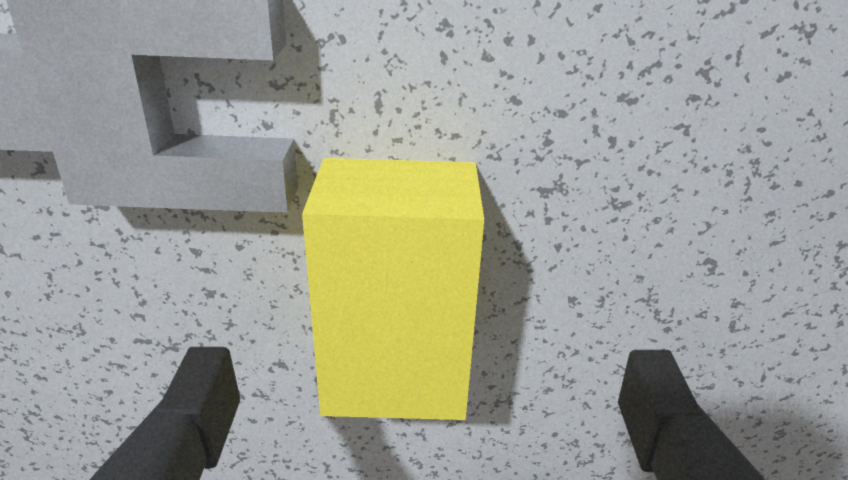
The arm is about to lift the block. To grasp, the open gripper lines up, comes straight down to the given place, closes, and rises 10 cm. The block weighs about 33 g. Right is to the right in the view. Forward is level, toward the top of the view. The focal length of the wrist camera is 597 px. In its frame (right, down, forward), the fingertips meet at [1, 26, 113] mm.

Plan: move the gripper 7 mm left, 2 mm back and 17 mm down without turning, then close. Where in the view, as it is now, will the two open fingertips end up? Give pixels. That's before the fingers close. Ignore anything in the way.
[228, 322] and [566, 324]

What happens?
It's held firmly, and lifts cleanly.

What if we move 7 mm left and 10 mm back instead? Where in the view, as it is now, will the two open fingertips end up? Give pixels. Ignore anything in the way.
[210, 411] and [578, 414]

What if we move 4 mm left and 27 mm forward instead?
[185, 256] and [625, 259]
